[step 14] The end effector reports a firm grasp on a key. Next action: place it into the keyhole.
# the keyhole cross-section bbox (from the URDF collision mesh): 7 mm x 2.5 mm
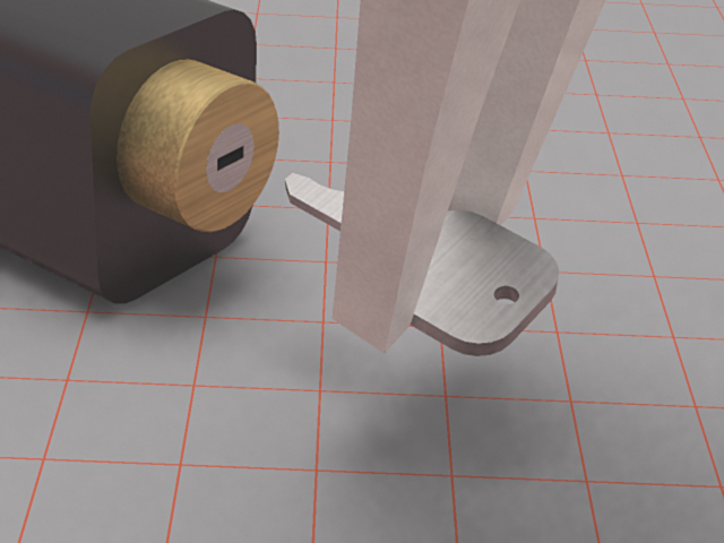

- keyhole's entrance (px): (230, 158)
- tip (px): (289, 180)
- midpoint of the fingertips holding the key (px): (424, 268)
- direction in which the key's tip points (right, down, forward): [-0.79, -0.45, 0.42]
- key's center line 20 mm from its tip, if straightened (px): (383, 218)
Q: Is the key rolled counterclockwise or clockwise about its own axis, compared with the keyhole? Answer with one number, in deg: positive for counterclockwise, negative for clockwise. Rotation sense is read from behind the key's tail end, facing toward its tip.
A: 14
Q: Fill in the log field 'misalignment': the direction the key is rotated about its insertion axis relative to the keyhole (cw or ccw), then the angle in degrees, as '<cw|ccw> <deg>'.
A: ccw 14
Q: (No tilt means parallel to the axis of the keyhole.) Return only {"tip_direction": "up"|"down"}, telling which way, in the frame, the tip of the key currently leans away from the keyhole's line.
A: {"tip_direction": "up"}
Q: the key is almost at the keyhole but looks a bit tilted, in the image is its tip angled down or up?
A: its tip is angled up.
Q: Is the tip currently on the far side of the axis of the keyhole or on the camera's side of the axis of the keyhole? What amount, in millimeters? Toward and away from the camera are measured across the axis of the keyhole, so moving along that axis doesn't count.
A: 1 mm to the camera's side
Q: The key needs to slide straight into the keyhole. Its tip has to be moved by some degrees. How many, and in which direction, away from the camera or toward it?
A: 4 degrees, away from the camera.
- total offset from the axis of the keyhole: 1 mm
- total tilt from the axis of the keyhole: 8 degrees
